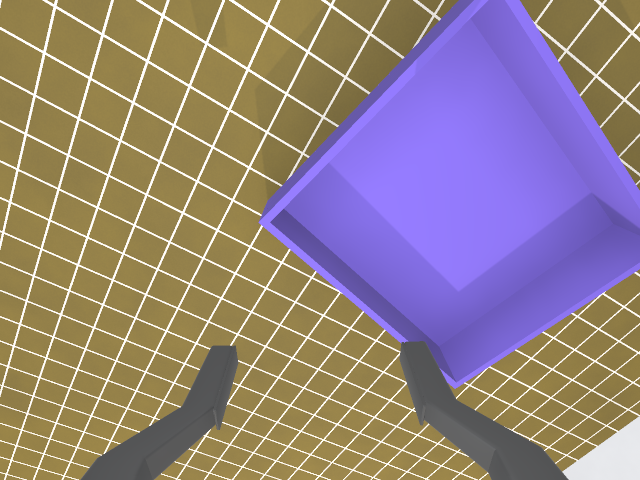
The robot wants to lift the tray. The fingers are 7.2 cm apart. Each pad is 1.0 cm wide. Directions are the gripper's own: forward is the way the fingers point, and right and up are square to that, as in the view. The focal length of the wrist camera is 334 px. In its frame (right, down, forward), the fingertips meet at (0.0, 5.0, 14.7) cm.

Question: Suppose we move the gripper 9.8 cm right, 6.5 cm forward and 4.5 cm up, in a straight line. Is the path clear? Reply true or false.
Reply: true

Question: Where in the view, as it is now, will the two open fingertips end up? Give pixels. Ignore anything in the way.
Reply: (426, 205) and (553, 203)

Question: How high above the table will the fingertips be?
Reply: 1.1 cm
